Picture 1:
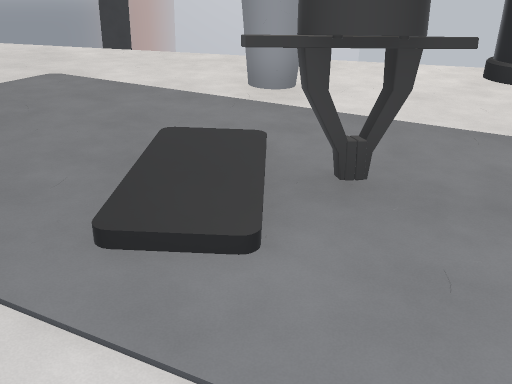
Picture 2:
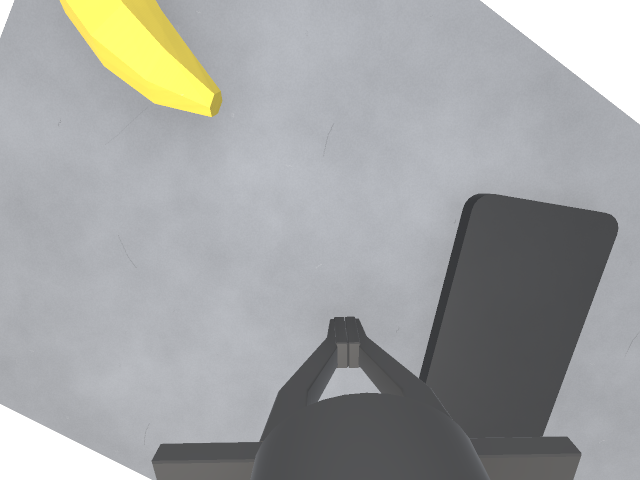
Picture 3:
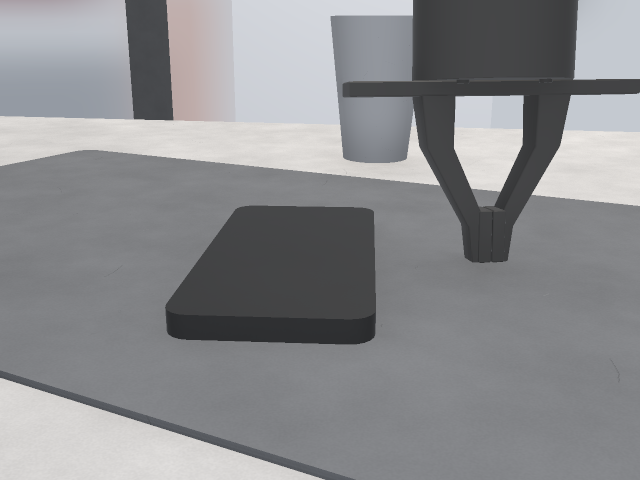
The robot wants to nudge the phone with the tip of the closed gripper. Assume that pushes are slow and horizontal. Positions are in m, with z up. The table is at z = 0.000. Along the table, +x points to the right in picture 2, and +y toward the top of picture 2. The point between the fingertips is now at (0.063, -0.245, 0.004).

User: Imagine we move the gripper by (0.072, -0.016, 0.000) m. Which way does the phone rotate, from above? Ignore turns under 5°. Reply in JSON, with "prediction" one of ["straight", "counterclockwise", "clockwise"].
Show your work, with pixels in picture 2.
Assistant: The push goes from (344, 327) to (475, 355).
In picture 2, it goes mostly right.
The center of mass is at (500, 341).
The push's line passes below the center of mass.
Pushing right, below the center of mass, turns it counterclockwise.
Answer: {"prediction": "counterclockwise"}
